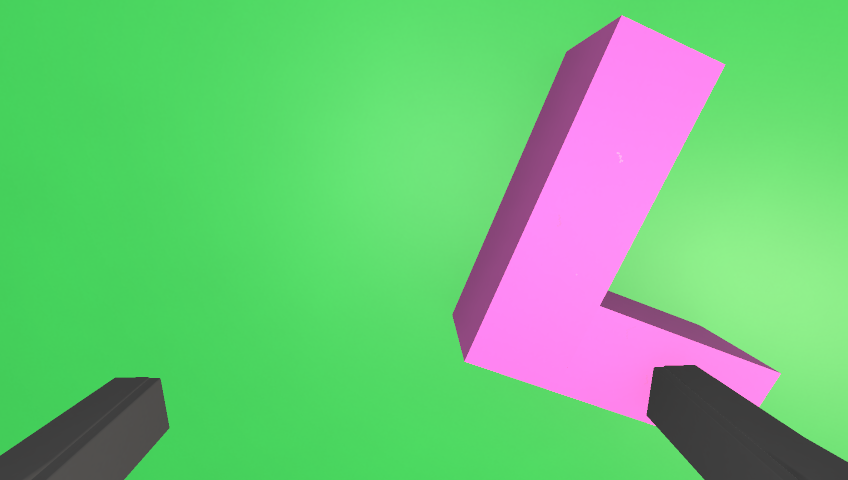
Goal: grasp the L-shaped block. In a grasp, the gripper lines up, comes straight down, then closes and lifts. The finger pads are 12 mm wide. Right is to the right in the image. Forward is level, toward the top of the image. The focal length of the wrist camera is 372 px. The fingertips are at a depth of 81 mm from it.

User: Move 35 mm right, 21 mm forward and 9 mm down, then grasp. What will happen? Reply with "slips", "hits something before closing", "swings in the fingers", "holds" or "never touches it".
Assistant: holds
